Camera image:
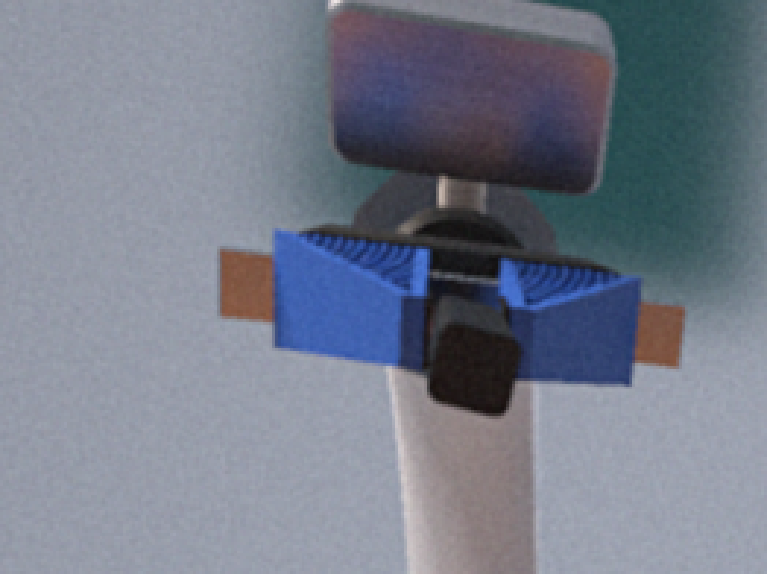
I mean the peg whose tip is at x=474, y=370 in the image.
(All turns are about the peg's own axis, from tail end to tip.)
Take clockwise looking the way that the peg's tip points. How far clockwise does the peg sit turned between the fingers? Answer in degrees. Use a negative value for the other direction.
-9

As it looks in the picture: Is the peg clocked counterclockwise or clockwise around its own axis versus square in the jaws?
clockwise

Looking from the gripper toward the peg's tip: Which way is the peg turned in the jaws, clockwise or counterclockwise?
counterclockwise

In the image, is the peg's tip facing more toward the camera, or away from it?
toward
